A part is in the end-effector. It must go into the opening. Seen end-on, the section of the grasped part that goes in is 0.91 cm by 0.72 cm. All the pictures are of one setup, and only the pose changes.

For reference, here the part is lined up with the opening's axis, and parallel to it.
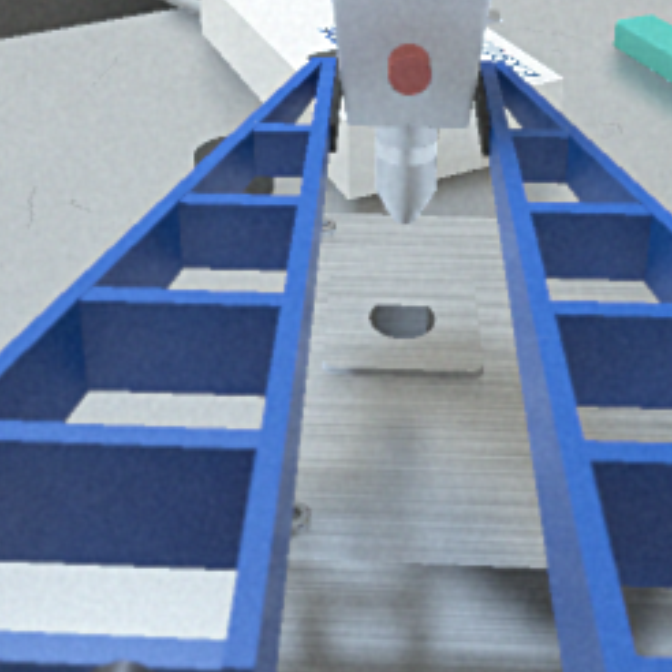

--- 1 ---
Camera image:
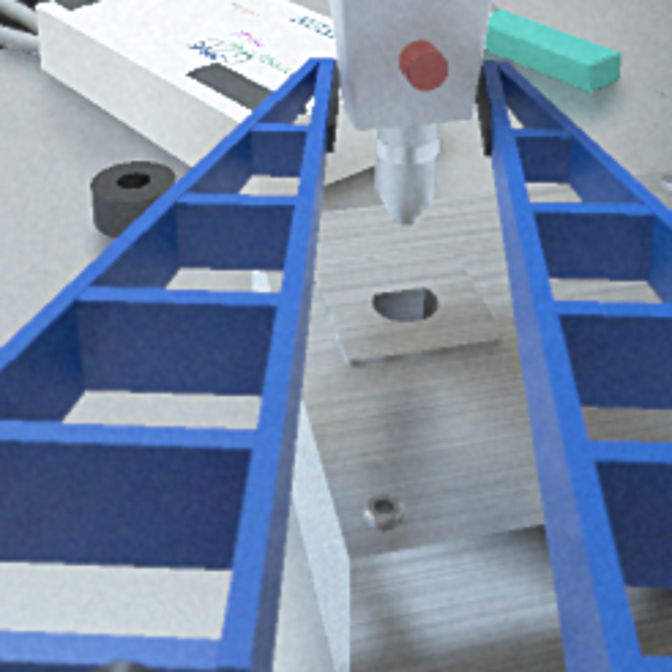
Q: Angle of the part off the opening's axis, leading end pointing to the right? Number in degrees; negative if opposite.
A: 0
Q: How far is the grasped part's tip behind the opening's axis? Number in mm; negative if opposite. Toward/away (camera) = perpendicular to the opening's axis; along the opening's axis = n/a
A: 1
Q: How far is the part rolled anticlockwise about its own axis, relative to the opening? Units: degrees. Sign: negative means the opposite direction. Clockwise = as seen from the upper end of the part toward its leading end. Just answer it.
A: 0
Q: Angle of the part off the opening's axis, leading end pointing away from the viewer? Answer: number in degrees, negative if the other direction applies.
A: 0
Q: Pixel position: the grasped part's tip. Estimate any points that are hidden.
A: (405, 219)

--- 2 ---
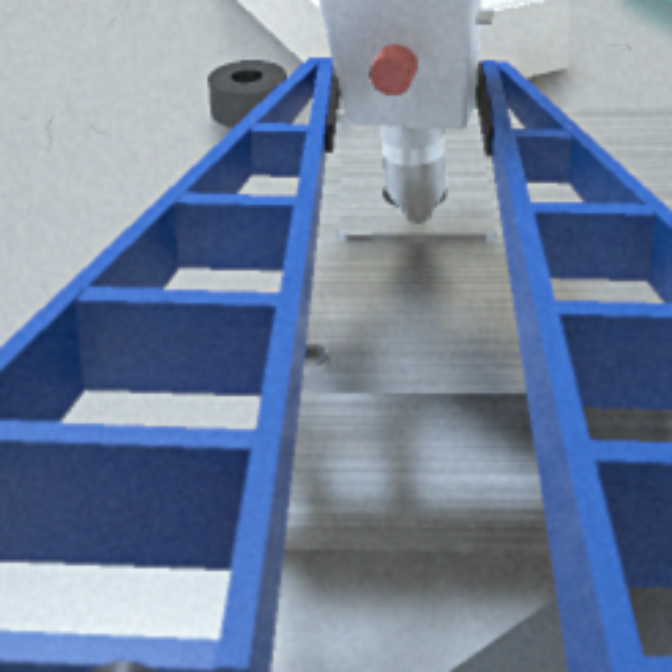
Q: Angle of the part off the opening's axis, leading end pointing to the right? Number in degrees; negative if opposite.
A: 3
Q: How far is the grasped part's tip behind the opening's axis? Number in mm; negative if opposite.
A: -10
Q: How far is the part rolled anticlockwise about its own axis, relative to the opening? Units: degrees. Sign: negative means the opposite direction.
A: -14
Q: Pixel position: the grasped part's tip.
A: (418, 217)

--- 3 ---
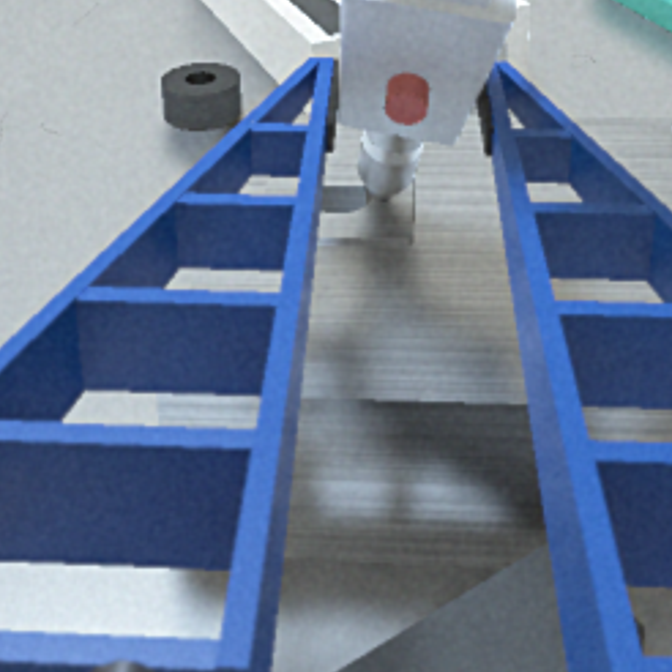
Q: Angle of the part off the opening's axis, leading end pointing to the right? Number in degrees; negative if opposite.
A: -9
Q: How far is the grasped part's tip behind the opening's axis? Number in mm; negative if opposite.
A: 0
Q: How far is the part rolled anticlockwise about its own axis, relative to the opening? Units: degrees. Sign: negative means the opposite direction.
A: -2
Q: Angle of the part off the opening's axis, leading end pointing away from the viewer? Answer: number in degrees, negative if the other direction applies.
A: 19
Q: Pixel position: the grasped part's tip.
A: (380, 192)
